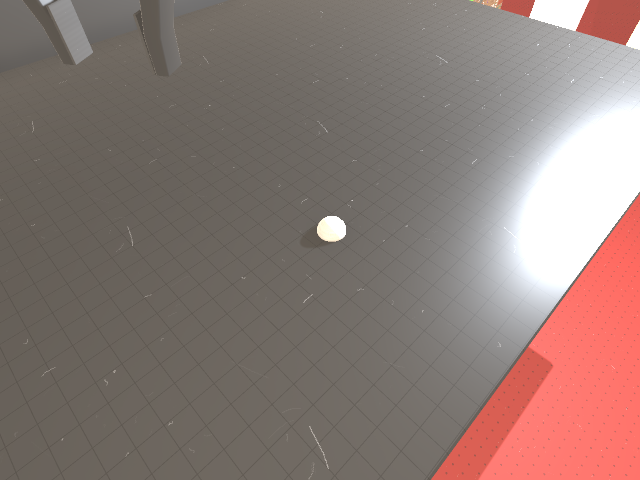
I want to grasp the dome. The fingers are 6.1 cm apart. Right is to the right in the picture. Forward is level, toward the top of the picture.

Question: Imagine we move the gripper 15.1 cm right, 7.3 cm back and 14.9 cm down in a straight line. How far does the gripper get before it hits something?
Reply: All the way
